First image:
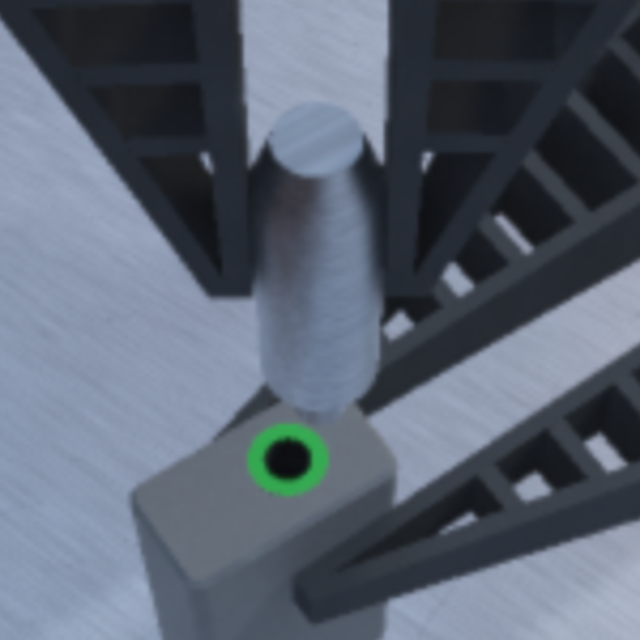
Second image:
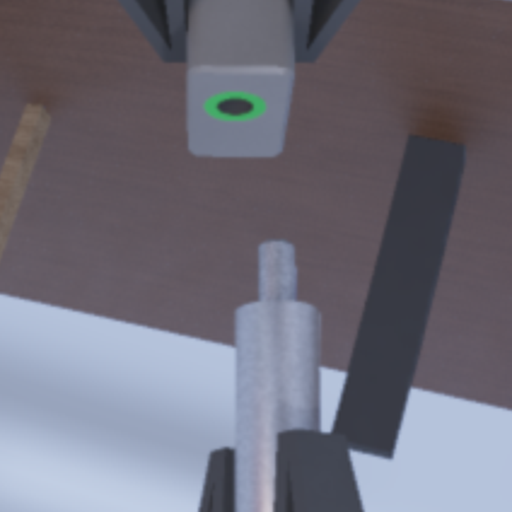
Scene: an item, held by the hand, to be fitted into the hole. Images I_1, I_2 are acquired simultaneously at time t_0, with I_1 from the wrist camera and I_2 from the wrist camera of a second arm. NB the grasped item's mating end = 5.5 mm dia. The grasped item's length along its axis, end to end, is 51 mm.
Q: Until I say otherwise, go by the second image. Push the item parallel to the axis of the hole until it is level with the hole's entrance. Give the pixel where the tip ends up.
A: (274, 105)
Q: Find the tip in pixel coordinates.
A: (276, 243)
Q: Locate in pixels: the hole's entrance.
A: (235, 106)
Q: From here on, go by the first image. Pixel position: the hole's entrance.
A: (287, 459)
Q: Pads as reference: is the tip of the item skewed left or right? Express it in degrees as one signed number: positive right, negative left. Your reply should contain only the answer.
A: 0
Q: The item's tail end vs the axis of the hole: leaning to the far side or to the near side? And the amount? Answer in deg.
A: 0°
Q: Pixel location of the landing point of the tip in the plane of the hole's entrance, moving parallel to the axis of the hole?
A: (320, 494)
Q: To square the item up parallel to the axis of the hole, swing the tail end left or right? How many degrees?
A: 0°
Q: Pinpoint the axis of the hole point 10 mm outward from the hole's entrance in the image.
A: (286, 422)
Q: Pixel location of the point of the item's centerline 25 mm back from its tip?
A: (318, 292)
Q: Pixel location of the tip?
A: (319, 406)
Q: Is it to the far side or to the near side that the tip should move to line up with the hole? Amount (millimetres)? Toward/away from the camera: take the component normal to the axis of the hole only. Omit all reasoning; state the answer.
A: 4.9 mm to the far side
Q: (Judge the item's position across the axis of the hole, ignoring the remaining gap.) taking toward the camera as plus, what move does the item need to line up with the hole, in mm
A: -4.9 mm
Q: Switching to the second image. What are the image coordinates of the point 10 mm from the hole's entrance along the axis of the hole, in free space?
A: (235, 163)
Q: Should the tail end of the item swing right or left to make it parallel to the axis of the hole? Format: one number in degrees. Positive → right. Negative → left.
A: 0
